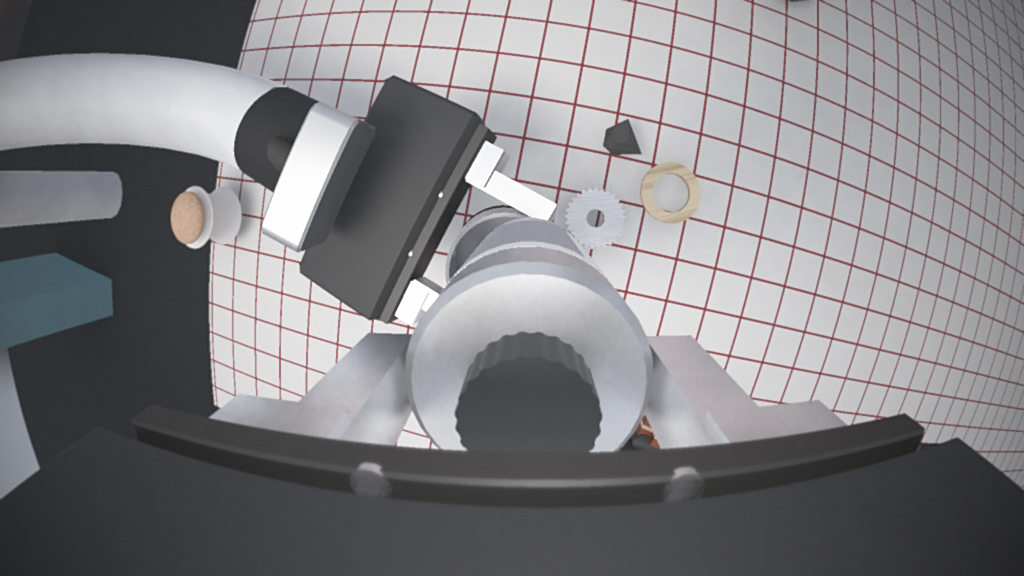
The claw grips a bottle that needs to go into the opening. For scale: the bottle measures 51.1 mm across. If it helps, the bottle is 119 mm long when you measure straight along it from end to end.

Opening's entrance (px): (505, 273)
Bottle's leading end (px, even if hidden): (530, 275)
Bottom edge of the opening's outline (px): (506, 327)
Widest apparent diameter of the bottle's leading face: 107 px
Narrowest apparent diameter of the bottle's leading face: 104 px
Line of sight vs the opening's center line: 13°
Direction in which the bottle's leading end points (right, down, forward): [0.04, -0.24, 0.97]
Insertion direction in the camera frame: [-0.04, -0.25, 0.97]
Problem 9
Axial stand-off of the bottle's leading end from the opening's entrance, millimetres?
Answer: Can't tell exactly from nearly end-on: roughly 8 to 30 mm. A side view would help.
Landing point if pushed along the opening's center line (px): (526, 267)
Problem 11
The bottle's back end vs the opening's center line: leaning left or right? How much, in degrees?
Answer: Left, 5°
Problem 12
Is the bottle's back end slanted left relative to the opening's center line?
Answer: Yes
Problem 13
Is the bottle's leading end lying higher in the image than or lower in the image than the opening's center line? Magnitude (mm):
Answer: Higher, 2.9 mm
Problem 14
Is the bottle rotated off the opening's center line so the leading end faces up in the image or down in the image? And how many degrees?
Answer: Down, 1°
